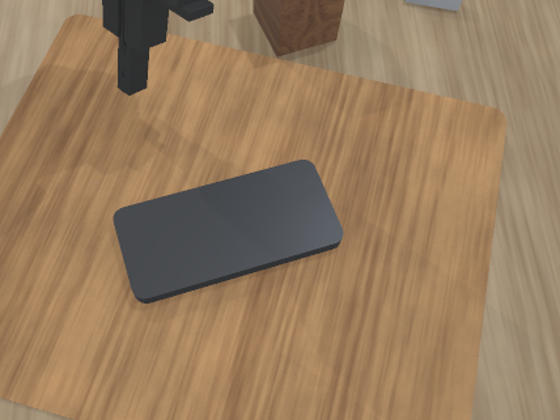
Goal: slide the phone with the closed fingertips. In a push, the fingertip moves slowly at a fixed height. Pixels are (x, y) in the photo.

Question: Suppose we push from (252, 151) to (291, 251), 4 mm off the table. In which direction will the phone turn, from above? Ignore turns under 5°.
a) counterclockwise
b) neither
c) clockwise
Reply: c
